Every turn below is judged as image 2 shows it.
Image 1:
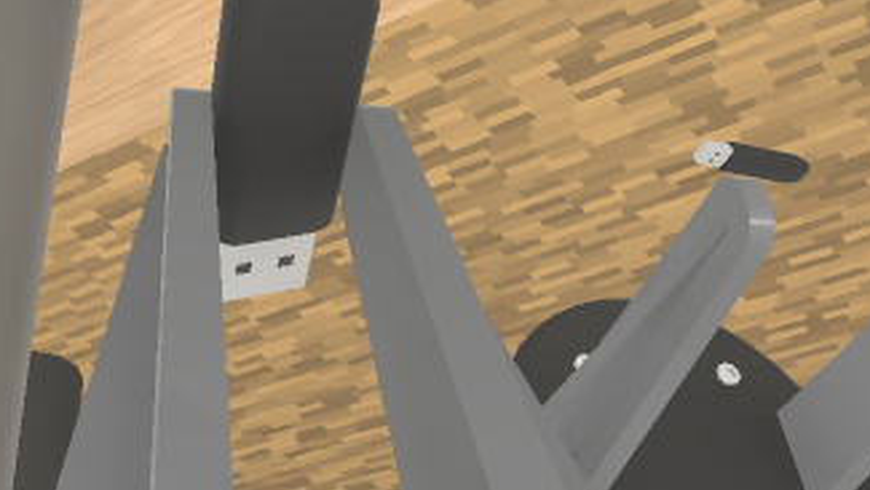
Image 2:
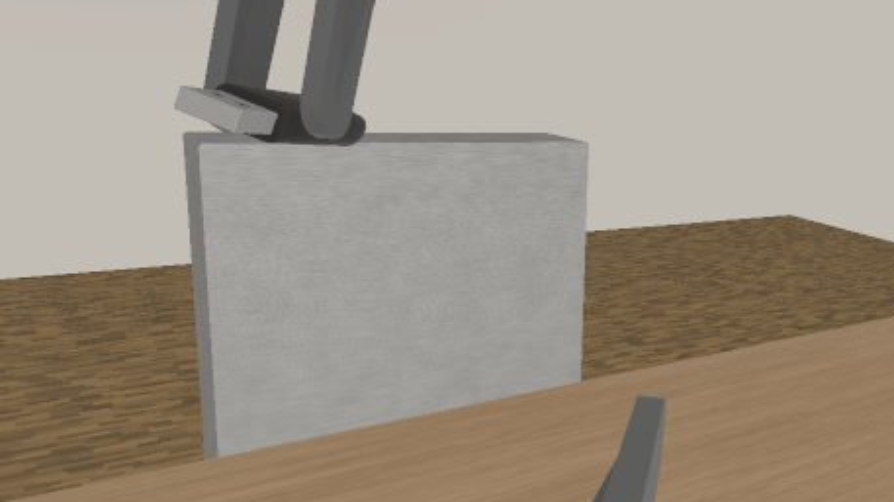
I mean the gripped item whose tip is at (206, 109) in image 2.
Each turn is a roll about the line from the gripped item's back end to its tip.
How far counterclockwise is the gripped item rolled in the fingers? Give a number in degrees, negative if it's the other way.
-17.9
